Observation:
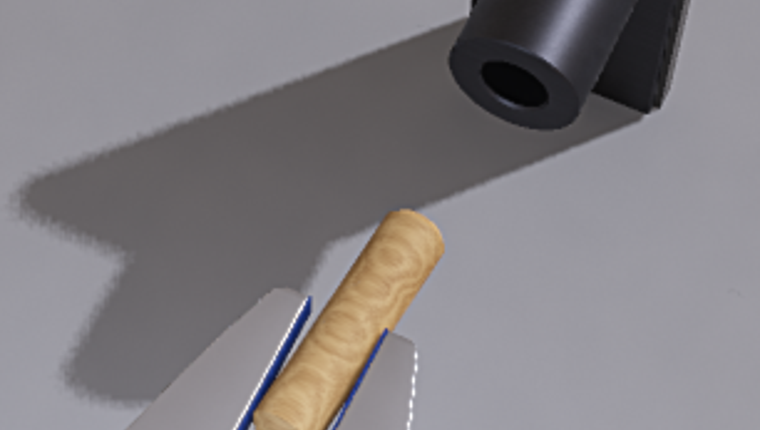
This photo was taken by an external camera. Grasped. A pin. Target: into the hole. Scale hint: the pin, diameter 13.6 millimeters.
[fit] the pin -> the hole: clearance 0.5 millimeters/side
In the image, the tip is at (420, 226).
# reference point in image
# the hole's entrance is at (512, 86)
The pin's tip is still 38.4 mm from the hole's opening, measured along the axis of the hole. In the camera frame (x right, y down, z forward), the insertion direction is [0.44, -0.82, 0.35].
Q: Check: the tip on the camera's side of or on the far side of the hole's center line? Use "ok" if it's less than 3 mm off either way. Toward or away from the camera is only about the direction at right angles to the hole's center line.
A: ok
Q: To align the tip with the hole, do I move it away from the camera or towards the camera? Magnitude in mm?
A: 2 mm away
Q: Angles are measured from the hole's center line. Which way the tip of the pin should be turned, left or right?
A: It should be turned to the left.
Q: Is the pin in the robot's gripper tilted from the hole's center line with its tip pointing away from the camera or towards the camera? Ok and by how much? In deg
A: 1.6° towards
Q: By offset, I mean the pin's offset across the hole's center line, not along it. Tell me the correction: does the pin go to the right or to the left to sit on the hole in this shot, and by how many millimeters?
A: To the right, 3 millimeters
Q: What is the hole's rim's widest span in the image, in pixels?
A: 73
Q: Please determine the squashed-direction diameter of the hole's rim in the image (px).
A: 37
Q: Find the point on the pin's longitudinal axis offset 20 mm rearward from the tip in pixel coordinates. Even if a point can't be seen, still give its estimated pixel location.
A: (367, 304)
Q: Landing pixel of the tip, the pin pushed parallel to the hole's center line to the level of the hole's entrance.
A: (500, 73)
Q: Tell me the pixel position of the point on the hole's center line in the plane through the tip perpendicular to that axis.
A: (433, 238)
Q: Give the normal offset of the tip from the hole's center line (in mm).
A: 4
